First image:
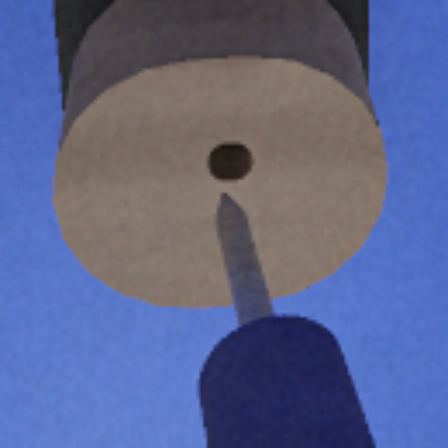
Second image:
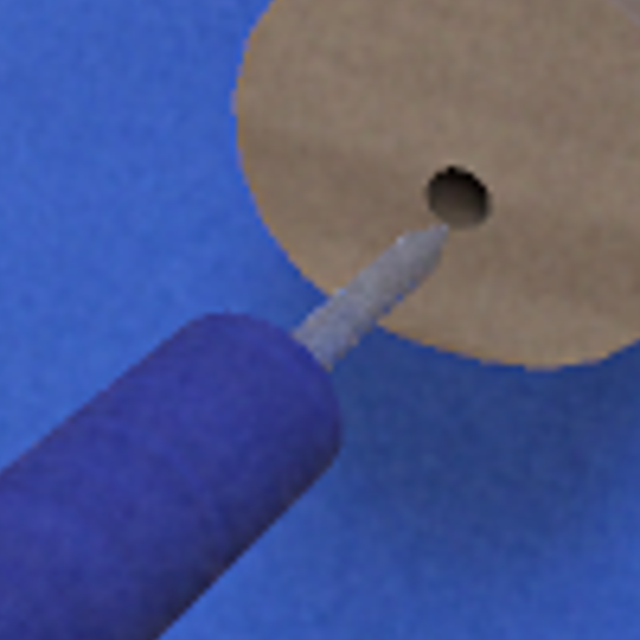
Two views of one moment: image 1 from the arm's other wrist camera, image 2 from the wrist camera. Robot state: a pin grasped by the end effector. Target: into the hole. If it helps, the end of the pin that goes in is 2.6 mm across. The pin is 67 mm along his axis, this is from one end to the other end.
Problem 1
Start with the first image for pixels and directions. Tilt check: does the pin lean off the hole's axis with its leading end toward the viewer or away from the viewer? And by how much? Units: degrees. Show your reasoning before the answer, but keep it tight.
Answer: If it were straight, the pin would be seen about 34° from end-on
It's seen about 32° from end-on
Its back end leans 34 - 32 = 2° toward the viewer, so its leading end points away from the viewer
Answer: 2° away
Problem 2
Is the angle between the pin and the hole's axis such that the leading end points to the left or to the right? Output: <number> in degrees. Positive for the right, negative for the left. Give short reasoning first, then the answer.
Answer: Leading end at (223, 194)
20 mm back along its center line: (265, 350)
If it were straight, that would be at (233, 364)
The difference has a component of 32.2 px to the right
At about 15.14 px/mm, that's 32.2 / 15.14 = 2.1 mm
Its back end leans asin(2.1 / 20) = 6° that way, so its leading end points to the left
Answer: -6
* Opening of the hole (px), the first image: (230, 162)
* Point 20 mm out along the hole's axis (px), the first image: (240, 316)
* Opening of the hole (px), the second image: (458, 199)
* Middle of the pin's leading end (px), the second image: (446, 228)
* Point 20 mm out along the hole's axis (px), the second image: (339, 338)
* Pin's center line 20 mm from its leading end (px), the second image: (279, 377)
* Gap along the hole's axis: 4.5 mm
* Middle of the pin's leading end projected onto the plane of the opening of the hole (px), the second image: (470, 200)
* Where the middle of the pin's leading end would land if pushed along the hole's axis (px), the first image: (222, 164)
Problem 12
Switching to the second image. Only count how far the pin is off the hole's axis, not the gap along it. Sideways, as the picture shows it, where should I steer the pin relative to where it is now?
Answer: Further left
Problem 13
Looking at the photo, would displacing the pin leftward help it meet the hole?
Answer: Yes
